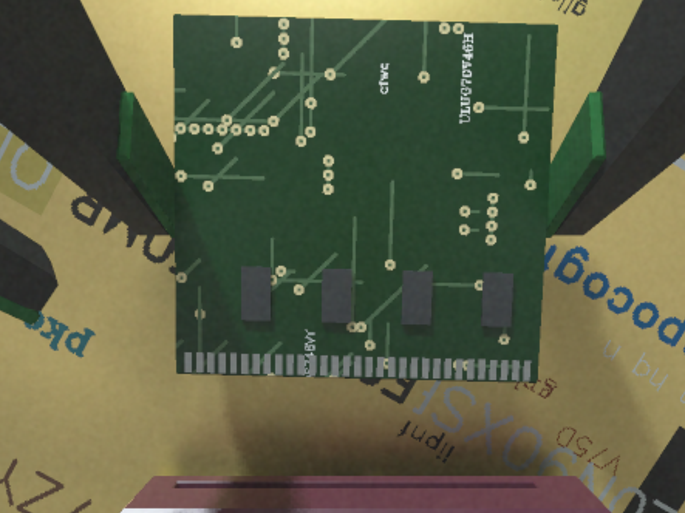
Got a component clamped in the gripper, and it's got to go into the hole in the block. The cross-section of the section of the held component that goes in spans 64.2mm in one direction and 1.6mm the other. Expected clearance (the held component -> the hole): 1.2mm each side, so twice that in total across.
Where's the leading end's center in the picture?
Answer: (356, 377)
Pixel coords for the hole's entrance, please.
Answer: (355, 484)
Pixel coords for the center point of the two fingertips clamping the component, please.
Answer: (361, 211)
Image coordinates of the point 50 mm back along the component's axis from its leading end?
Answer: (364, 87)
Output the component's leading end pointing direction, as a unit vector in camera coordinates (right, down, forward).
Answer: [-0.03, 0.99, 0.14]
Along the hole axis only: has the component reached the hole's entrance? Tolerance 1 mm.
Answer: no
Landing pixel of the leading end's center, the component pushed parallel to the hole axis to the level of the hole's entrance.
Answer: (357, 487)
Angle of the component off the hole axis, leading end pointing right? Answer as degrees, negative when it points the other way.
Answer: -1.5
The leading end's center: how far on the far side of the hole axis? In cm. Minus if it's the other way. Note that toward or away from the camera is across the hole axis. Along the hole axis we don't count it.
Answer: -0.18
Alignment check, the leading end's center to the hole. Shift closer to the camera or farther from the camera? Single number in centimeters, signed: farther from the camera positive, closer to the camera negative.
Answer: 0.18
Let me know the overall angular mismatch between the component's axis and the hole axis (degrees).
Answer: 1.5°
